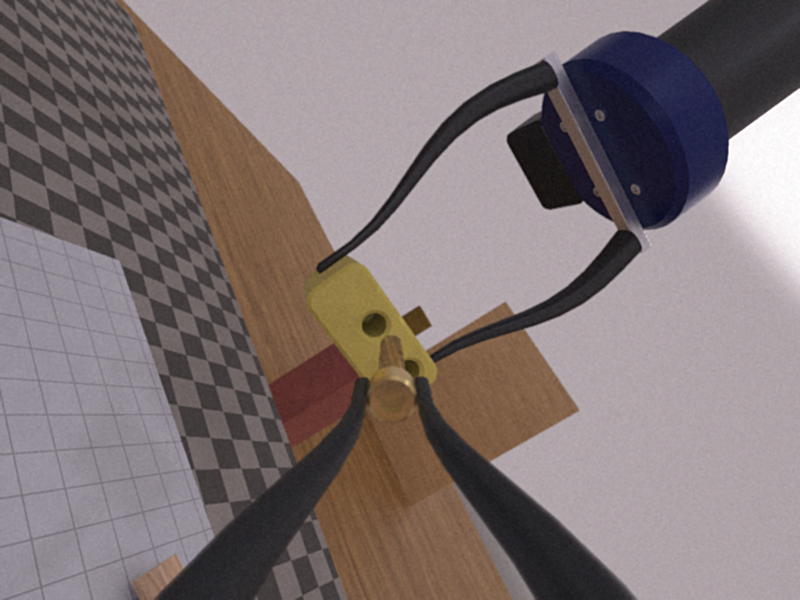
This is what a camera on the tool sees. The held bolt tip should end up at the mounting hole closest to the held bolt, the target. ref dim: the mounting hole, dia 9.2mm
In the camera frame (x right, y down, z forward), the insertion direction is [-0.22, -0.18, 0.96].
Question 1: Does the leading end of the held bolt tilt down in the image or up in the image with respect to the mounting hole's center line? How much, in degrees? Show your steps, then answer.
Leading end at x=391, y=345
30 mm back along its center line: x=391, y=375
If it were straight, that would be at x=412, y=372
The difference has a component of 1.6 px down in the image
At about 3.39 px/mm, that's 1.6 / 3.39 = 0.5 mm
Its tail end leans asin(0.5 / 30) = 1° that way, so its leading end points up in the image
Final answer: Up, 1°

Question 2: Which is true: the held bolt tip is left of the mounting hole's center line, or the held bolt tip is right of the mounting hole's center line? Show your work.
Leading end at x=391, y=345, mounting hole at x=374, y=326
Gap along the axis ≈ 11.5 mm
Pushed straight in, it lands at x=385, y=337
Its miss has a component of 10.2 px right
Scale that way ≈ 2.69 px/mm
Offset = 10.2 / 2.69 = 3.8 mm
Final answer: Right

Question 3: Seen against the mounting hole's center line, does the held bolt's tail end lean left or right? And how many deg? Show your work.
Leading end at x=391, y=345
30 mm back along its center line: x=391, y=375
If it were straight, that would be at x=412, y=372
The difference has a component of 20.7 px left
At about 3.47 px/mm, that's 20.7 / 3.47 = 6.0 mm
Its tail end leans asin(6.0 / 30) = 12° that way, so its leading end points right
Final answer: Left, 12°

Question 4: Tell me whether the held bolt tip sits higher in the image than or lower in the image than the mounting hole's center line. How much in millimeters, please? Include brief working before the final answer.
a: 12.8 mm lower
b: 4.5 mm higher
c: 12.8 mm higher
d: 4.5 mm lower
Leading end at x=391, y=345, mounting hole at x=374, y=326
Gap along the axis ≈ 11.5 mm
Pushed straight in, it lands at x=385, y=337
Its miss has a component of 11.8 px down in the image
Scale that way ≈ 2.65 px/mm
Offset = 11.8 / 2.65 = 4.5 mm
Final answer: d

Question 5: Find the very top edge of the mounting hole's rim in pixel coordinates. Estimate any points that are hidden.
x=374, y=313

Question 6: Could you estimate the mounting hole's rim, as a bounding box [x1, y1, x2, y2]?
[362, 313, 387, 338]

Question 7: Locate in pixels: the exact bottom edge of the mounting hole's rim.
x=375, y=338

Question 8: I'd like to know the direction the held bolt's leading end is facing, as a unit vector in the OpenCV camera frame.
[-0.02, -0.20, 0.98]

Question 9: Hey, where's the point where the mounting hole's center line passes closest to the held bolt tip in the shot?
x=380, y=333
